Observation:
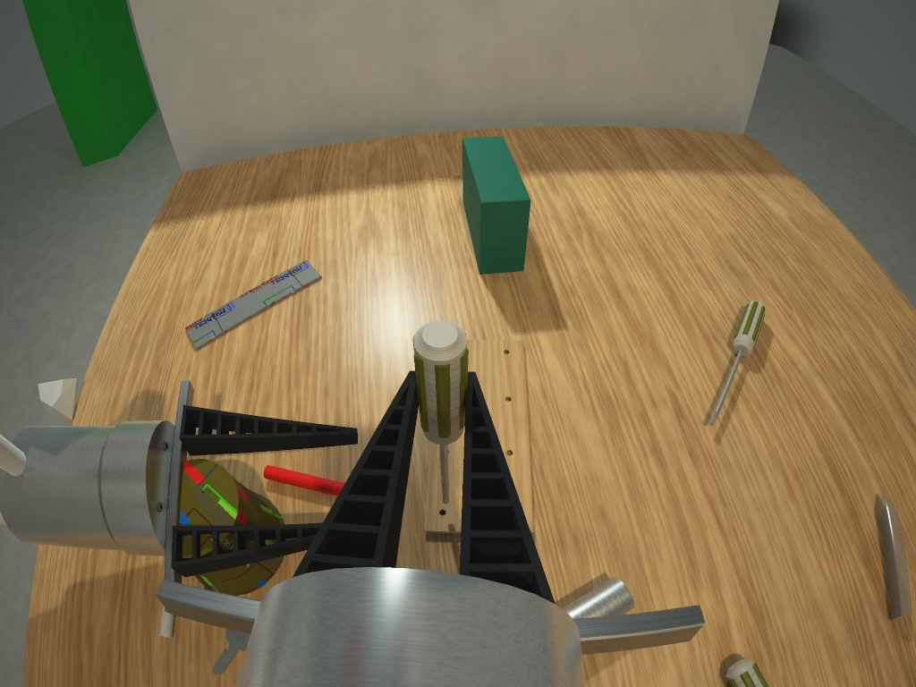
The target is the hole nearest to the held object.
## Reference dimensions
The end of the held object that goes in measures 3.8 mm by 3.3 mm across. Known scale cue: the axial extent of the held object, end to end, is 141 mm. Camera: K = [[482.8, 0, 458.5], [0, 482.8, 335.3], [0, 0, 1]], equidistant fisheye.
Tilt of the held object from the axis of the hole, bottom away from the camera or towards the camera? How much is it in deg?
0°
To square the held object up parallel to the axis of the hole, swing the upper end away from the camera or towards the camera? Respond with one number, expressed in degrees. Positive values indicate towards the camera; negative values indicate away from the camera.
0
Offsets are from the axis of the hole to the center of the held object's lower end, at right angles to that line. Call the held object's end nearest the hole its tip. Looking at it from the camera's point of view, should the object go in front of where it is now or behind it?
front
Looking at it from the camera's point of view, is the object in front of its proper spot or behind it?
behind
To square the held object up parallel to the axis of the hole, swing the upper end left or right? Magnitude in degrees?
1° left
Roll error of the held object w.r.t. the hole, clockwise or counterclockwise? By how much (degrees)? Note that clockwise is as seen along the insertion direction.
Can't tell exactly from this view: somewhere between 11° clockwise and 28° counterclockwise. I'd look again from closer, or from another side.
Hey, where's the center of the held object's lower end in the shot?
[445, 501]
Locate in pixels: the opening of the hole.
[442, 512]
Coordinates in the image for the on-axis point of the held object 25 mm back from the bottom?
[445, 483]
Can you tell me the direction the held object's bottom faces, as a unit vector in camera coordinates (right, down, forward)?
[-0.01, 0.66, 0.75]
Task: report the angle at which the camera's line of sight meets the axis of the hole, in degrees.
20
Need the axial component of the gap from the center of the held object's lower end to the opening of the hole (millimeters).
10.0
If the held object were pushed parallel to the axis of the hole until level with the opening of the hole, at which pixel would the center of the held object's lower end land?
[446, 507]
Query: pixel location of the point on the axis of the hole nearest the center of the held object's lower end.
[441, 506]
